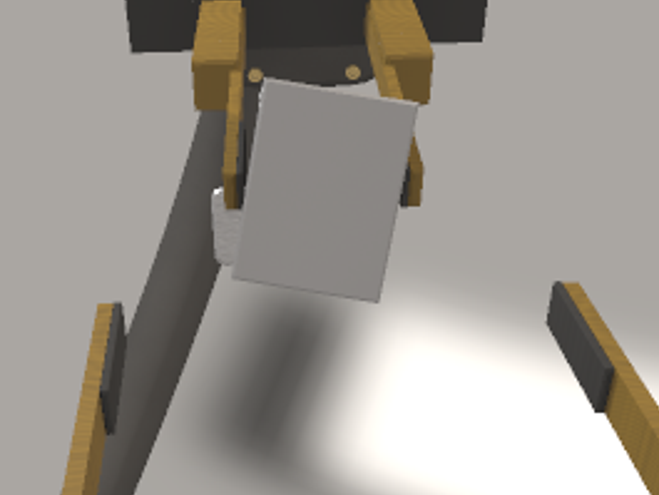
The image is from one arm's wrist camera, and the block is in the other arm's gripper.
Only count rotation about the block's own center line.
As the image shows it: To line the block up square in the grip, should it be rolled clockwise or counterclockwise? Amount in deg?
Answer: Counterclockwise, 10.8°
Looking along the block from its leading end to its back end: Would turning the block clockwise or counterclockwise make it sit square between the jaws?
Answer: Counterclockwise
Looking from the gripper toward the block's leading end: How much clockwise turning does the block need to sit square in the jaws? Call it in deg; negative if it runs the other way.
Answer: 10.8
